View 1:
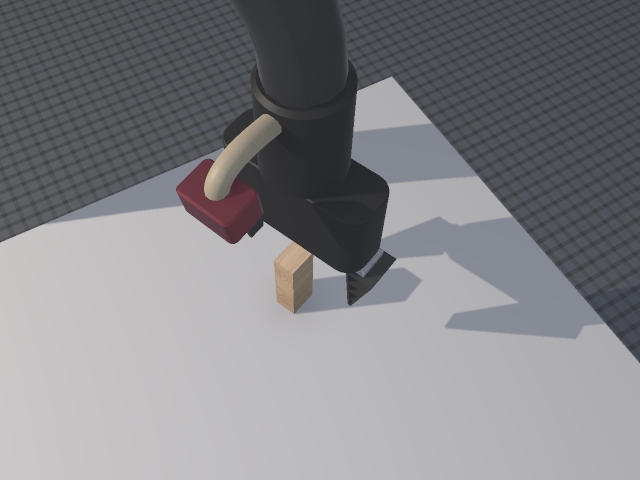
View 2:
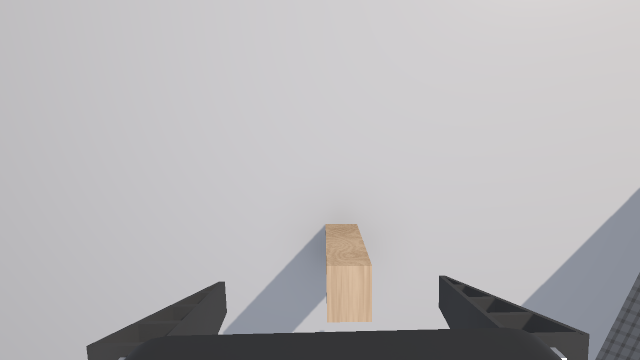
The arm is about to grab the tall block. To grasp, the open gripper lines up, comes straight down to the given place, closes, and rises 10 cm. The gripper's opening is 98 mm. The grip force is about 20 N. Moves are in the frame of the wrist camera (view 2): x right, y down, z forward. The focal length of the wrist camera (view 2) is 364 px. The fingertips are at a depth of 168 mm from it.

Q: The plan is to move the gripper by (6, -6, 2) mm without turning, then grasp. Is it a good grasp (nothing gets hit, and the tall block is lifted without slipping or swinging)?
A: Yes.

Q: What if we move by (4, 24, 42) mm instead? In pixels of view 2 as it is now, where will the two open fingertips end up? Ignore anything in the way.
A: (251, 315) and (421, 311)

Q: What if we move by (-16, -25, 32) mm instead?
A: (212, 232) and (390, 227)

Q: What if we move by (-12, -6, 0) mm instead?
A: (199, 283) and (412, 278)

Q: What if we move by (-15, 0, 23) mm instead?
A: (208, 282) and (395, 277)
